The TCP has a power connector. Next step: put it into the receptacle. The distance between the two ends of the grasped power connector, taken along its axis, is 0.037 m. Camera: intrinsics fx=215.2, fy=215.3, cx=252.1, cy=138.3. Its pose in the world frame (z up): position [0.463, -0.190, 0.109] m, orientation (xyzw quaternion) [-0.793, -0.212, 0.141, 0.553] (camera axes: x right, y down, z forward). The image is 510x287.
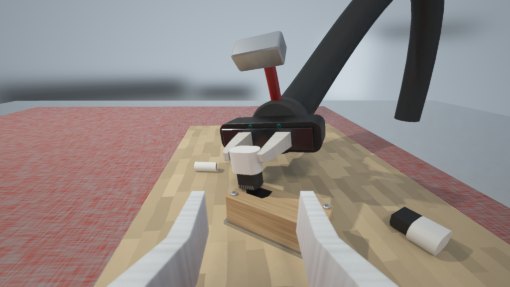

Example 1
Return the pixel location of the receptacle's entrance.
(257, 191)
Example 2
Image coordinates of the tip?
(249, 185)
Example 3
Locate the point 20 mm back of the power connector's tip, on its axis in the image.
(246, 166)
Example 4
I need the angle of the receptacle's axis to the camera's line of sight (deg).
55.8
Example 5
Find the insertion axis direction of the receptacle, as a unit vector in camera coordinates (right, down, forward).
[-0.01, 0.94, 0.35]
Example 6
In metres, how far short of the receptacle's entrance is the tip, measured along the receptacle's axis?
0.0037 m
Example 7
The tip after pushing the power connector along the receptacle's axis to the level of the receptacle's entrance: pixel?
(249, 188)
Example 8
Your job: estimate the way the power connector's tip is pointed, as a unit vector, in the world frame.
[0.15, 0.01, -0.99]
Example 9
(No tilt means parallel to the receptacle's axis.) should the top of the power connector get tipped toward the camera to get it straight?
yes
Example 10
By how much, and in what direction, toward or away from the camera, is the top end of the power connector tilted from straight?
3.9° away from the camera
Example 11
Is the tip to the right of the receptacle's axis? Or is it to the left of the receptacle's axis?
Left
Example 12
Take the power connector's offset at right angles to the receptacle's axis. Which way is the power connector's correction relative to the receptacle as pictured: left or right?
Right
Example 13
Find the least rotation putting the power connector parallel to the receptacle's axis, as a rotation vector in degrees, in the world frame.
[0, 9, 0]
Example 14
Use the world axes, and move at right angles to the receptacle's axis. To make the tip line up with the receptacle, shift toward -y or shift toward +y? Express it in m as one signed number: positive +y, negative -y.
-0.0001
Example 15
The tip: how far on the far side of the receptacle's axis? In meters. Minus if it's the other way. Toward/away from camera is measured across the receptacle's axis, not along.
0.0044
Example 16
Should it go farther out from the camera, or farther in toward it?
Farther in toward the camera, 4.4 mm.
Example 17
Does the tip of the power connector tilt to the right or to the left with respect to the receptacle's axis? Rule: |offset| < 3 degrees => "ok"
Right
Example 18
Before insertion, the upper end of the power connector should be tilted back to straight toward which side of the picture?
Right
